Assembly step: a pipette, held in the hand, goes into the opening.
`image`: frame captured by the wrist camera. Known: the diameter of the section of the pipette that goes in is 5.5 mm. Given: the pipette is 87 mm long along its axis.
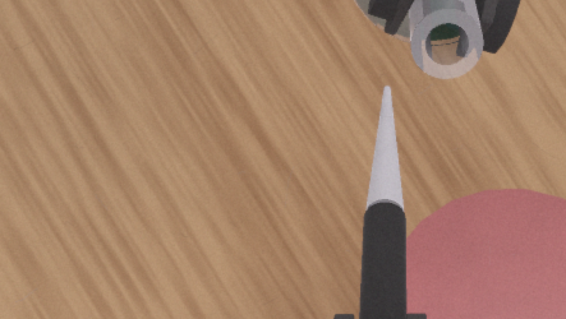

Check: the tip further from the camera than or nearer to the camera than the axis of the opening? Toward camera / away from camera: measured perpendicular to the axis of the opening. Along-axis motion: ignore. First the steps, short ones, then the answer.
Tip at (387, 89), opening at (447, 44)
Gap along the axis ≈ 7.4 mm
Pushed straight in, it lands at (387, 72)
Its miss has a component of 22.6 px further from the camera
Scale that way ≈ 5.62 px/mm
Offset = 22.6 / 5.62 = 4.0 mm
Answer: further

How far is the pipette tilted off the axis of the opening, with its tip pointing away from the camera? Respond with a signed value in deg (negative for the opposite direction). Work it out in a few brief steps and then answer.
If it were straight, the pipette would be seen about 22° from end-on
It's seen about 29° from end-on
Its back end leans 29 - 22 = 7° further from the camera, so its tip points nearer to the camera
Answer: -7

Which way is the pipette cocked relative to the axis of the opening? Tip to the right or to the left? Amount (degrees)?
1° right

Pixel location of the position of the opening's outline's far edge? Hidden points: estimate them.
(448, 65)

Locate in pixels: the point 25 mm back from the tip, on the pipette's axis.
(385, 171)

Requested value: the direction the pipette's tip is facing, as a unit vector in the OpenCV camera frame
[0.04, -0.65, 0.76]
